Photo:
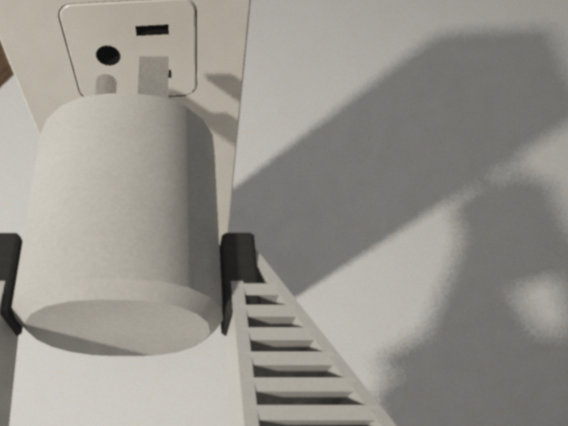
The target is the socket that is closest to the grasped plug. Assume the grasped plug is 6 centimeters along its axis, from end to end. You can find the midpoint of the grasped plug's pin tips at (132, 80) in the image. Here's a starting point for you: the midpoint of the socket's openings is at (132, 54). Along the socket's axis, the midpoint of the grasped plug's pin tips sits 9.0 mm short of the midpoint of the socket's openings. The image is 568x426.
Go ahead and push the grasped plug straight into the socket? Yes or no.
No. Turn the grasped plug 3° anticlockwise, as seen from its tail end. Then guide it straight in.

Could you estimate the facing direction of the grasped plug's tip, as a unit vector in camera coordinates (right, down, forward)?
[0.00, -0.88, 0.48]

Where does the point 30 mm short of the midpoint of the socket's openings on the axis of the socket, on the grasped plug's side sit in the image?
(129, 154)

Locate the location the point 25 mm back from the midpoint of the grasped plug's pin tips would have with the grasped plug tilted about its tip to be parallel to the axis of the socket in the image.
(129, 168)

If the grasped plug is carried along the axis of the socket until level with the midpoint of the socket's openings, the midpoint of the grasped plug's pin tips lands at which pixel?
(133, 53)

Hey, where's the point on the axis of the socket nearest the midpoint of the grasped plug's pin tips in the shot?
(131, 81)
